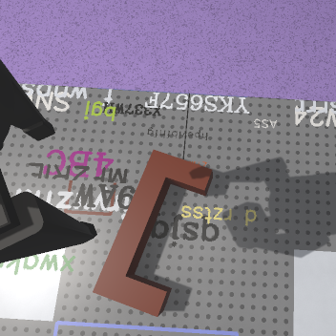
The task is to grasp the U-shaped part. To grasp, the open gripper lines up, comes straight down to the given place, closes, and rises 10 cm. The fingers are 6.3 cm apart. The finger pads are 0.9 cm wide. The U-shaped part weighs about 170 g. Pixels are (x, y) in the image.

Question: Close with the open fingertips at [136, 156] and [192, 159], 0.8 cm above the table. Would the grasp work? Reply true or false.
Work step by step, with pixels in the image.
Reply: Way in: clear.
The fingers overlap it by 2.6 cm from their tips.
They meet a corner or a slope.
That's too steep for friction to hold.
Answer: false
